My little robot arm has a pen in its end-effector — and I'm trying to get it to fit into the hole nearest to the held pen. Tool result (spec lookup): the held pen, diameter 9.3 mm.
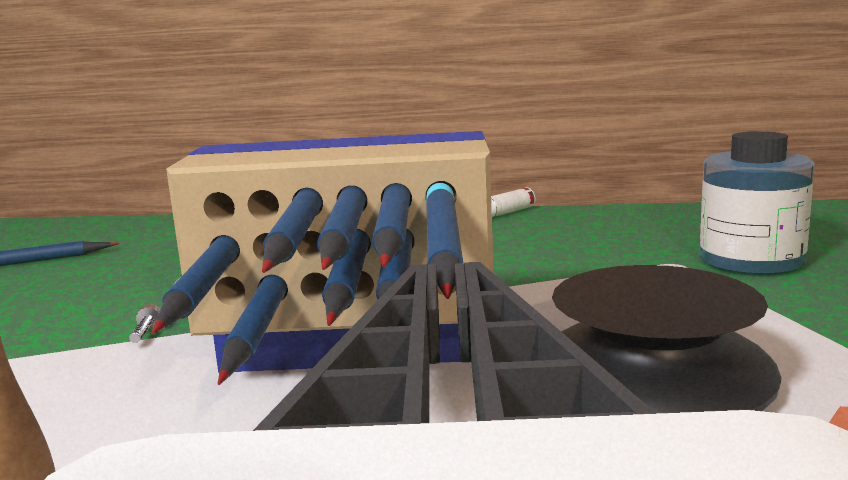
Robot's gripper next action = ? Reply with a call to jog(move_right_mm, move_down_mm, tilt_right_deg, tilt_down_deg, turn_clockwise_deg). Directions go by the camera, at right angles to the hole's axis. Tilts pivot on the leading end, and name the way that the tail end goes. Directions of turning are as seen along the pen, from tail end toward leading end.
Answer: jog(0.3, 0.3, 0, 0, 0)
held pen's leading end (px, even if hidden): (440, 195)
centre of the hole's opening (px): (441, 196)
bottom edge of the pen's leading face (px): (440, 205)
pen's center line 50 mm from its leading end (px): (443, 234)
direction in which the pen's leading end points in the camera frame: [0.00, -0.28, 0.96]
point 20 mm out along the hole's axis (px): (441, 210)
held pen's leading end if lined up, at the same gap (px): (441, 196)
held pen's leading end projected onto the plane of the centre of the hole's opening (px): (440, 195)
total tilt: 0 deg
